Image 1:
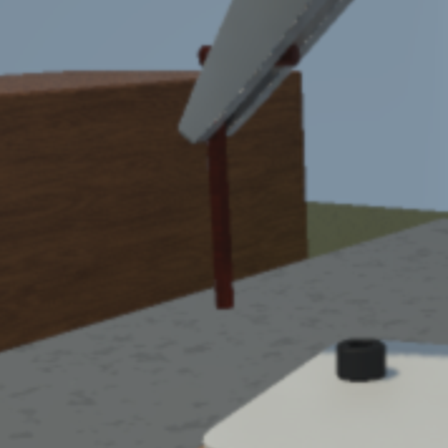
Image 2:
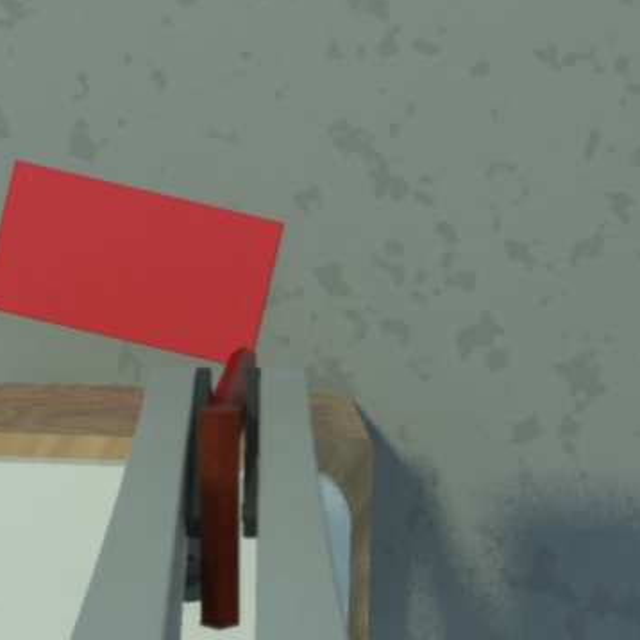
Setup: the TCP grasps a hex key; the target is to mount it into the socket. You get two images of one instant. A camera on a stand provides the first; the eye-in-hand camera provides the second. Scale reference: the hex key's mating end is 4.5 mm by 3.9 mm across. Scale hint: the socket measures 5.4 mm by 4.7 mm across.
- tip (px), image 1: (224, 307)
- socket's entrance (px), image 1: (360, 343)
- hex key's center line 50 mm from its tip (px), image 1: (213, 71)
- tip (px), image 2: (243, 360)
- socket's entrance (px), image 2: (188, 572)
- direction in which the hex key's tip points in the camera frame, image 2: [0.01, 0.03, 1.00]
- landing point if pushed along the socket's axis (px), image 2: (244, 357)
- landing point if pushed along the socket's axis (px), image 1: (225, 323)
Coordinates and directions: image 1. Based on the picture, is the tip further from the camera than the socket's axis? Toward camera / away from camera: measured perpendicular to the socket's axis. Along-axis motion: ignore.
yes
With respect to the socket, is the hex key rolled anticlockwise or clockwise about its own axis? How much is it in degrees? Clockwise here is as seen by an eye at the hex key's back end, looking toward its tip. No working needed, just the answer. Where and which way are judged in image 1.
anticlockwise, 2°
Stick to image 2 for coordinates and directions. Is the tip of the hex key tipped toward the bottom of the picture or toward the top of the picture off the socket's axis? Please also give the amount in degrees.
0°
